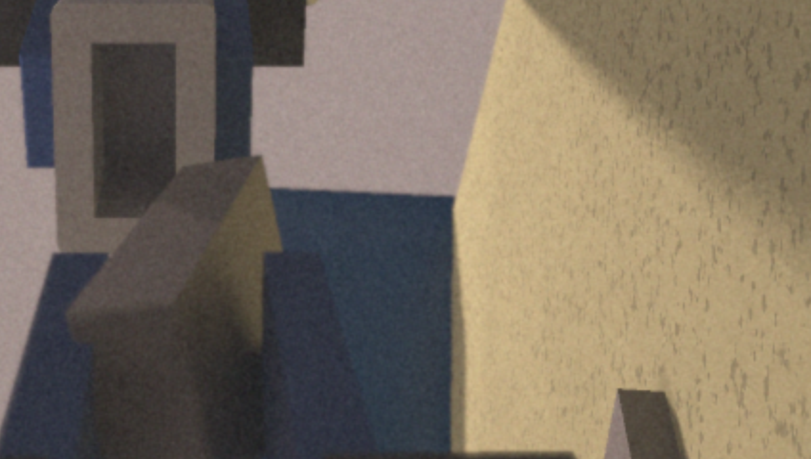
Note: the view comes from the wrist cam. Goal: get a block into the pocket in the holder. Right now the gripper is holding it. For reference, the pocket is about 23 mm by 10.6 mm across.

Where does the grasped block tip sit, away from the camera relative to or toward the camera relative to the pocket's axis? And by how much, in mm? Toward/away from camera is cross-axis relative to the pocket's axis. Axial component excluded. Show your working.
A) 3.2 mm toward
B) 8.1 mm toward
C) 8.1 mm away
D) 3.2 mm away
Tip at (242, 251), pocket at (134, 131)
Gap along the axis ≈ 20.6 mm
Pushed straight in, it lands at (235, 194)
Its miss has a component of 61.2 px away from the camera
Scale that way ≈ 7.52 px/mm
Offset = 61.2 / 7.52 = 8.1 mm
=> C
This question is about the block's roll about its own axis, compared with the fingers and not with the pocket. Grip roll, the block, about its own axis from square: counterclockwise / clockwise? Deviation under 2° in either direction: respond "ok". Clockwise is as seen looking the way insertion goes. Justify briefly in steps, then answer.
Across its tip, its midline runs from (207, 255) to (278, 246)
Square in the fingers, that would run from (206, 248) to (279, 253)
So it's rolled about 12° counterclockwise
=> Counterclockwise
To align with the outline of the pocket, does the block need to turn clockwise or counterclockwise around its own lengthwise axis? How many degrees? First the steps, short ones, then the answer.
Across its tip, its midline runs from (207, 255) to (278, 246)
Matched to the pocket, that would run from (206, 248) to (279, 253)
So it's rolled about 12° counterclockwise
=> Clockwise, 12°
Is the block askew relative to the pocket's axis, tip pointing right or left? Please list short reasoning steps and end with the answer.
Tip at (242, 251)
30 mm back along its center line: (181, 372)
If it were straight, that would be at (257, 374)
The difference has a component of 76.5 px left
At about 11.49 px/mm, that's 76.5 / 11.49 = 6.7 mm
Its back end leans asin(6.7 / 30) = 13° that way, so its tip points right
=> Right
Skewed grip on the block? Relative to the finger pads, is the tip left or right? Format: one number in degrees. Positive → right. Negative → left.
+13
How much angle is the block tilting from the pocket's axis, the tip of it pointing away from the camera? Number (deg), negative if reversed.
0
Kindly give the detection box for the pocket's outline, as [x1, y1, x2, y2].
[90, 42, 176, 218]
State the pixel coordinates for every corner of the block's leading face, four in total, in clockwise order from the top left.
(187, 168), (260, 157), (297, 332), (226, 341)
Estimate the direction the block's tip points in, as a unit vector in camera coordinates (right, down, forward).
[0.20, -0.21, 0.96]
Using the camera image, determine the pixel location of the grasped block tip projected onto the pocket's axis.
(125, 179)
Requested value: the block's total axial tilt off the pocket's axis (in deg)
13°
